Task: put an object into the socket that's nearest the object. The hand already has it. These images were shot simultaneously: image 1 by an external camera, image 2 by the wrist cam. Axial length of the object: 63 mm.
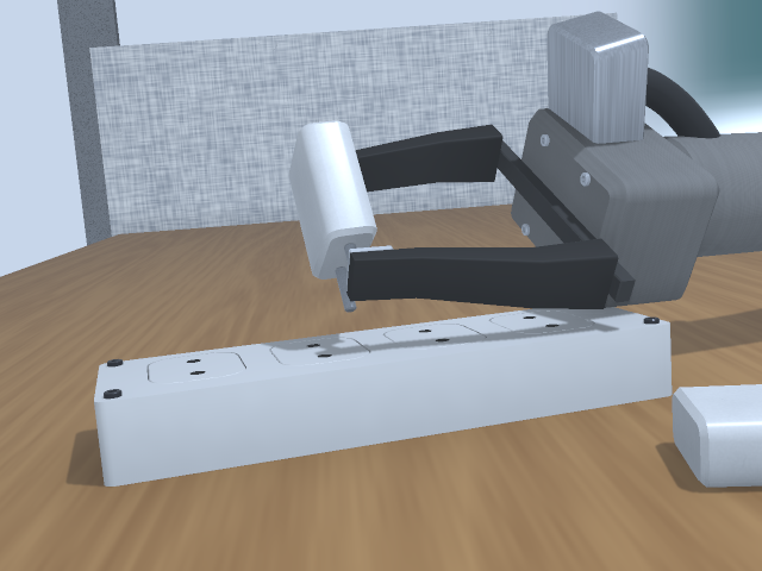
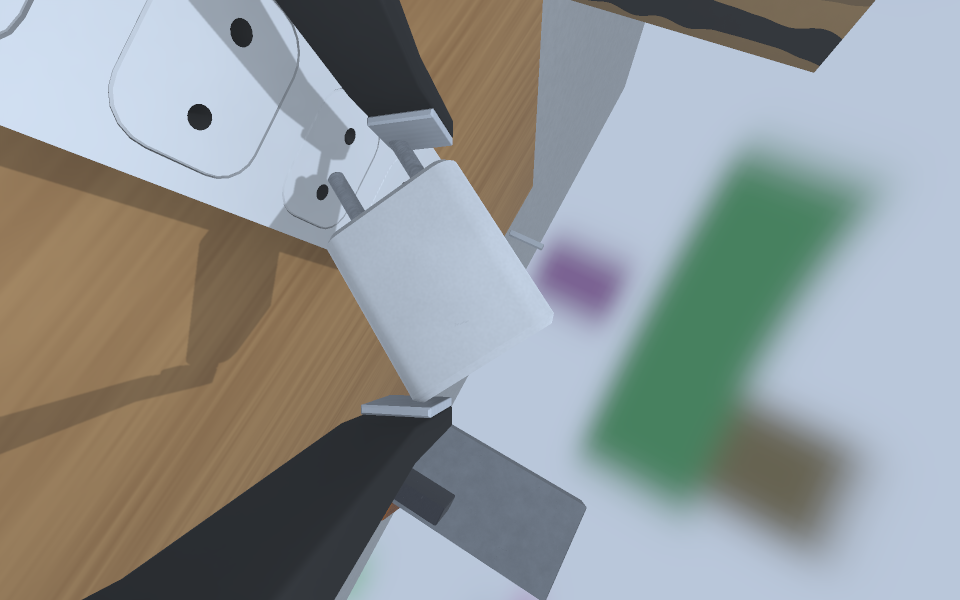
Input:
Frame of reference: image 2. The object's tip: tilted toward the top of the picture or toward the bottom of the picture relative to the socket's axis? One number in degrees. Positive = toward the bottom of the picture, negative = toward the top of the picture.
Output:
-31.2

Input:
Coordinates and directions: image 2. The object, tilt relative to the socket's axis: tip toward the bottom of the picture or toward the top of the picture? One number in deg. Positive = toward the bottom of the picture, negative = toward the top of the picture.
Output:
-31.2

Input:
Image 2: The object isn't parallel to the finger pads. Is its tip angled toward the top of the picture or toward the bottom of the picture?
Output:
up

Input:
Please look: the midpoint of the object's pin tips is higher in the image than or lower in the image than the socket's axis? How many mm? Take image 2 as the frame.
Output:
5.4 mm higher

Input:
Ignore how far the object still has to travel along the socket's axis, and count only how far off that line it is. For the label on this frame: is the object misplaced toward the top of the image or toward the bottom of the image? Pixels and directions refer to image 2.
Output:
Top

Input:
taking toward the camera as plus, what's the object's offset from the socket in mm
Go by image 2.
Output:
+13.4 mm

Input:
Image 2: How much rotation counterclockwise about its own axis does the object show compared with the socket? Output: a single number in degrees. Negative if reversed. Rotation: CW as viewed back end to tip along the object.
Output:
1.5

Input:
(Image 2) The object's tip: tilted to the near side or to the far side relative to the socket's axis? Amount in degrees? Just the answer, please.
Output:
3.4° to the far side
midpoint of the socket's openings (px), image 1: (318, 350)
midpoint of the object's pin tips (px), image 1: (355, 300)
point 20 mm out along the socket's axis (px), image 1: (314, 294)
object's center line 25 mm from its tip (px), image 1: (339, 237)
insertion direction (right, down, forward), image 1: [0.07, 0.99, 0.15]
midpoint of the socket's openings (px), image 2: (336, 164)
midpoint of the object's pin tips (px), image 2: (363, 155)
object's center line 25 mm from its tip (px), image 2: (410, 233)
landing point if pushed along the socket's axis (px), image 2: (312, 132)
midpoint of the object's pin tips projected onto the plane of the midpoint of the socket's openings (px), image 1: (359, 347)

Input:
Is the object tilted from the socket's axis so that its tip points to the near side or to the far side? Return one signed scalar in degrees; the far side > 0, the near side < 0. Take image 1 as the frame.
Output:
-30.3

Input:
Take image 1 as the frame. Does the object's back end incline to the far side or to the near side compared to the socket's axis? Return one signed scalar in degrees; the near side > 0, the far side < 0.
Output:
-30.3
